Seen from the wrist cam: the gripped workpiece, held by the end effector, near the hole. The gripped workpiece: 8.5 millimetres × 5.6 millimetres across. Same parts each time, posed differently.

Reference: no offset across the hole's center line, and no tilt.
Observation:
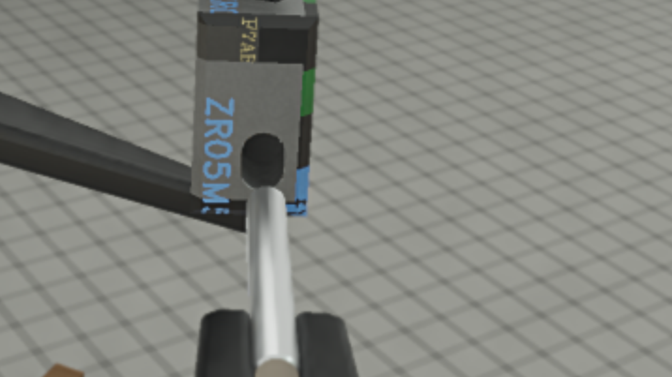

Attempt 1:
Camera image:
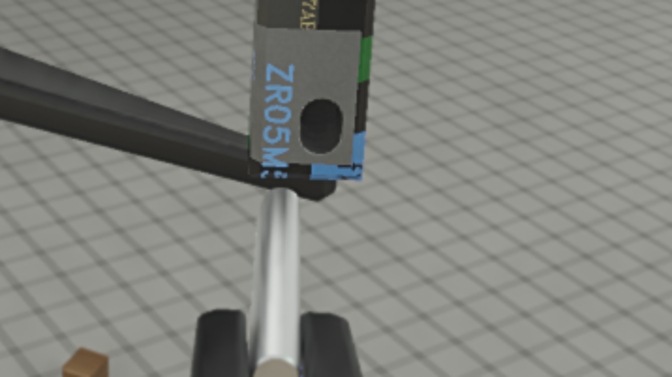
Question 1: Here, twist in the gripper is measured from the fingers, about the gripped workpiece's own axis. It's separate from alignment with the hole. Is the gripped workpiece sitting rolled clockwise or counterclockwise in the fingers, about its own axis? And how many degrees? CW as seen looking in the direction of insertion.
12.7° clockwise

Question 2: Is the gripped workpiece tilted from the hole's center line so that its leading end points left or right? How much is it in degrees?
2.9° right

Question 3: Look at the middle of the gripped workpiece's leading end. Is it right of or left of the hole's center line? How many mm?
8.1 mm left

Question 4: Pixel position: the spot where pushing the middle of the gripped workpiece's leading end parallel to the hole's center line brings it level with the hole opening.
(272, 142)

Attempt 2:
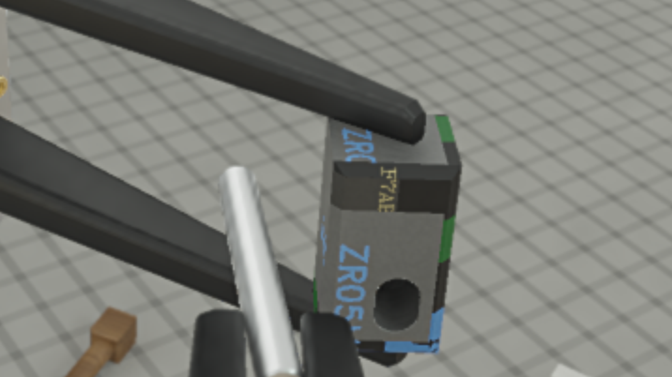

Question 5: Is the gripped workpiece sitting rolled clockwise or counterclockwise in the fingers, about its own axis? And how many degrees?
8.9° counterclockwise

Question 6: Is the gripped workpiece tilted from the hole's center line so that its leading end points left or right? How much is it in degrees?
6.7° left

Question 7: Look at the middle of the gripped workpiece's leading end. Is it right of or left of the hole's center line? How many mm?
21.7 mm left

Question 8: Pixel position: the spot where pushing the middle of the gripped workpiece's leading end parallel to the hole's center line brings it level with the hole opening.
(238, 188)
